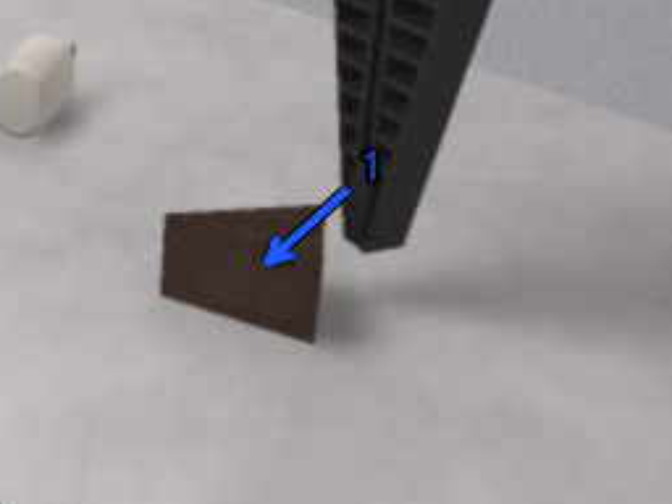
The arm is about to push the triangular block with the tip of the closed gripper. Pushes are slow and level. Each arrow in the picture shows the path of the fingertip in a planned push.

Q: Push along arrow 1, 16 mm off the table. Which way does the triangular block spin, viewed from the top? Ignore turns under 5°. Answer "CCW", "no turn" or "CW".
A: CW
